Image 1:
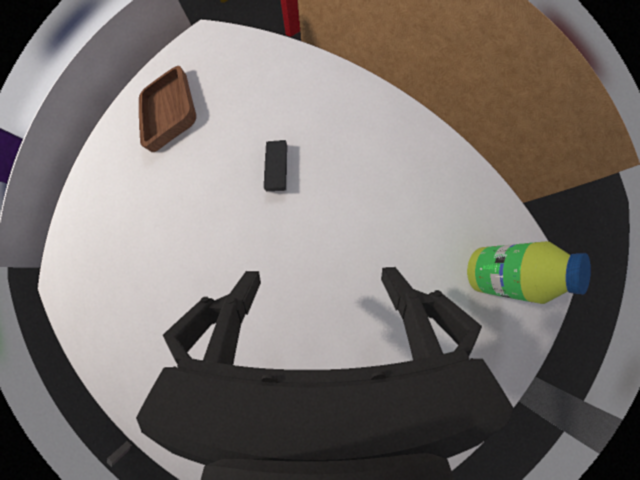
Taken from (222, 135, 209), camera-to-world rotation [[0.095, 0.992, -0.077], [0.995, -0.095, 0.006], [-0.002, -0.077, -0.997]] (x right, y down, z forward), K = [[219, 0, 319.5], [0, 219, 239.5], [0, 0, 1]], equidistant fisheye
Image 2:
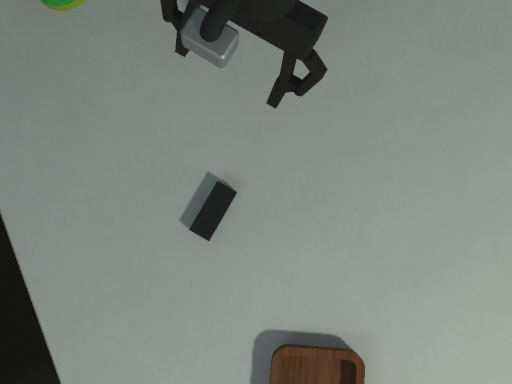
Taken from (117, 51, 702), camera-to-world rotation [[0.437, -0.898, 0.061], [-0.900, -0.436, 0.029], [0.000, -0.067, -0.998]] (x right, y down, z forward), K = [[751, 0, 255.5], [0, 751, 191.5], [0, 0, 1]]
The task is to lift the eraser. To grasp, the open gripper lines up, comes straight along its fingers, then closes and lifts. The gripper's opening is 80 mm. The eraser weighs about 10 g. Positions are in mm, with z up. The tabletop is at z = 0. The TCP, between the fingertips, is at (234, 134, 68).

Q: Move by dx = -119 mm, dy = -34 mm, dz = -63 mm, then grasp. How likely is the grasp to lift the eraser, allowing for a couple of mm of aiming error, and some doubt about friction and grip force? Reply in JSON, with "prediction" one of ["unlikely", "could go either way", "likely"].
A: {"prediction": "likely"}
